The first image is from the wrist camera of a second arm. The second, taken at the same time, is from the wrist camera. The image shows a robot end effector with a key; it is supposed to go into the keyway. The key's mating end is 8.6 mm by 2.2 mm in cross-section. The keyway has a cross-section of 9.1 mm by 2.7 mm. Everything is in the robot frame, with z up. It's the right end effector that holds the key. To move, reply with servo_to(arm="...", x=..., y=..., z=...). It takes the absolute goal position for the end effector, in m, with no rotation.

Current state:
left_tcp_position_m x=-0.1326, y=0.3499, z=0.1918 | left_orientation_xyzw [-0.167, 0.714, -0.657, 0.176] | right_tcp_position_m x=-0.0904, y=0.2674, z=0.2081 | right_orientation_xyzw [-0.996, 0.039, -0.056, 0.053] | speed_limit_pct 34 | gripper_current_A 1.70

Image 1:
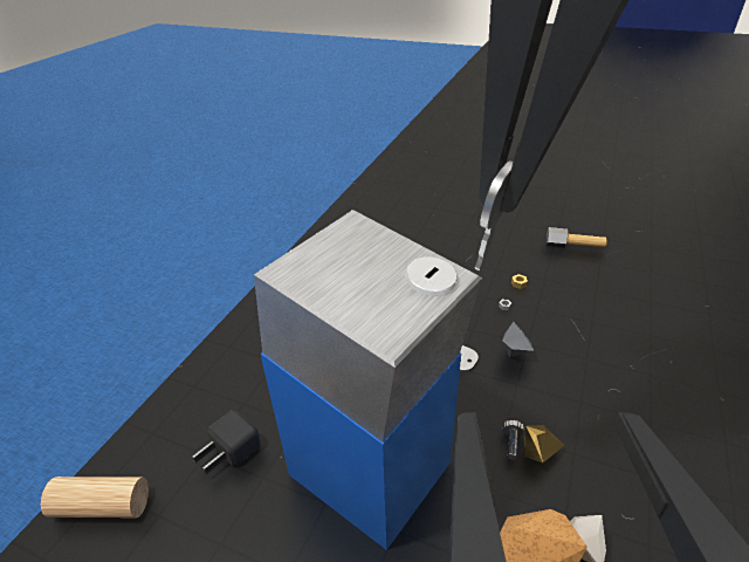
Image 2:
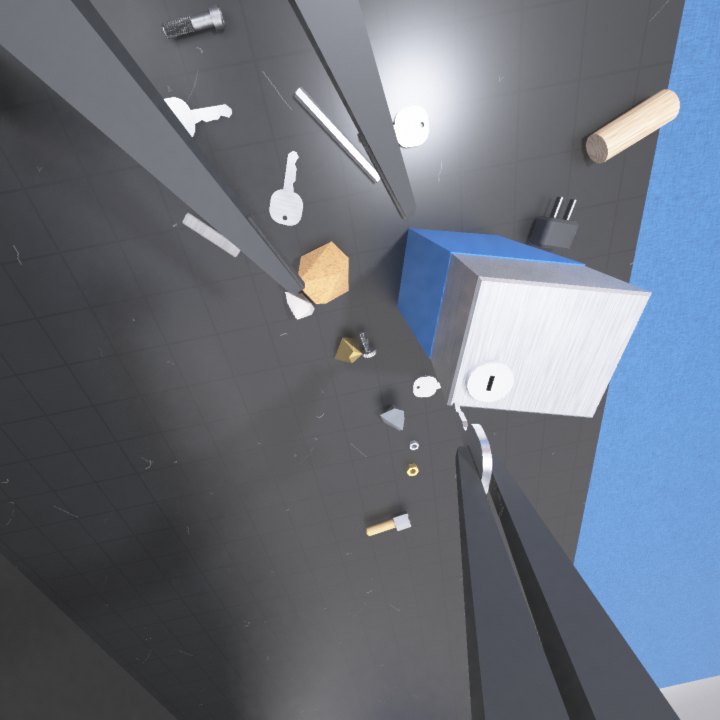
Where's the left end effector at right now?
x=-0.1326, y=0.3499, z=0.1918

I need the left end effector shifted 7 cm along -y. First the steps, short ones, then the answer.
Now at x=-0.1326, y=0.3499, z=0.1918
Move by x=0.0000, y=-0.0700, z=0.0000
x: -0.1326 + 0.0000 = -0.1326
y: 0.3499 - 0.0700 = 0.2799
z: 0.1918 + 0.0000 = 0.1918
Final answer: servo_to(arm="left", x=-0.1326, y=0.2799, z=0.1918)

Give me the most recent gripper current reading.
1.70 A
